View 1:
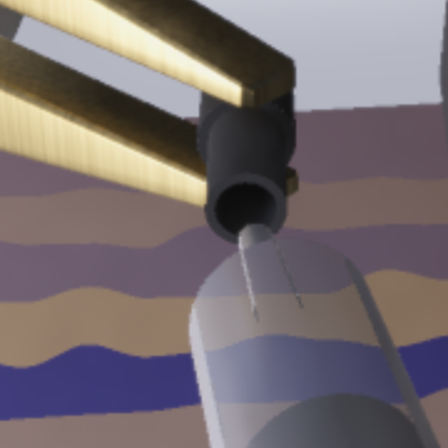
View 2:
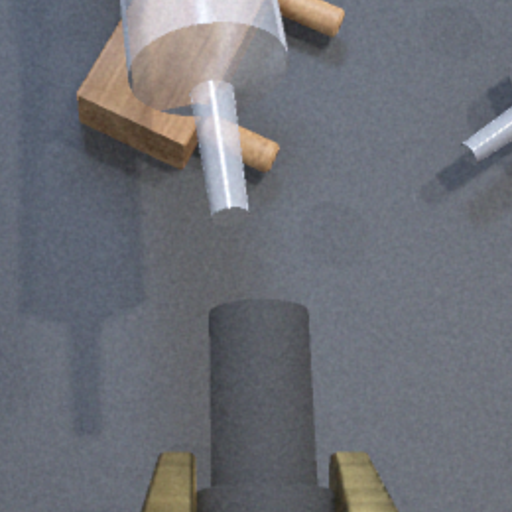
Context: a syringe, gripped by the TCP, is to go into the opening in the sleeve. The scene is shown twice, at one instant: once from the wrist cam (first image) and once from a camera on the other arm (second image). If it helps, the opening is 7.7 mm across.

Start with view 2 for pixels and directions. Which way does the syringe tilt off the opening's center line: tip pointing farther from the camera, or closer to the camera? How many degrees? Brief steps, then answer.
Tip at (230, 216)
20 mm back along its center line: (207, 65)
If it were straight, that would be at (226, 51)
The difference has a component of 10.9 px farther from the camera
At about 3.91 px/mm, that's 10.9 / 3.91 = 2.8 mm
Its back end leans asin(2.8 / 20) = 8° that way, so its tip points closer to the camera
So: Closer, 8°

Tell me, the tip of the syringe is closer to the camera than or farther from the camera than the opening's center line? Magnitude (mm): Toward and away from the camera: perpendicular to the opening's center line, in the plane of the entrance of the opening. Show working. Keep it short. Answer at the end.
View 2: tip at (230, 216), opening at (258, 313)
View 1: tip at (255, 239), opening at (246, 209)
Let g be the gap along the axis, d the offset away from view 2's camera, and s the offset to the right in view 2
s ≈ -2.7 mm
In view 2 it looks 10.1 mm out along the axis: 0.96 g - 0.26 d = 10.1
In view 1 it looks 1.2 mm across the axis (right is positive): 1.0 d - 0.02 s = 1.2
Solving: g = 10.8 mm, d = 1.1 mm
So: Farther, 1.1 mm

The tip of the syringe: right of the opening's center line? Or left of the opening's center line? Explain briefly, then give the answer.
Tip at (230, 216), opening at (258, 313)
Gap along the axis ≈ 10.8 mm
Pushed straight in, it lands at (232, 316)
Its miss has a component of 26.3 px left
Scale that way ≈ 9.74 px/mm
Offset = 26.3 / 9.74 = 2.7 mm
So: Left
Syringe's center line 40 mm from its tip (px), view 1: (319, 440)
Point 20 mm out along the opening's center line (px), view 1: (245, 306)
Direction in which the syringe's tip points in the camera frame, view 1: [-0.16, -0.28, 0.95]
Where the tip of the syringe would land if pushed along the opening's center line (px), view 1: (255, 190)

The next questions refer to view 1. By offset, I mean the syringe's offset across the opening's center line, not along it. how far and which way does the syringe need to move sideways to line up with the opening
1.2 mm left

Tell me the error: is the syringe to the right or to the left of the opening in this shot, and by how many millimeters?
To the right, 1.2 millimeters
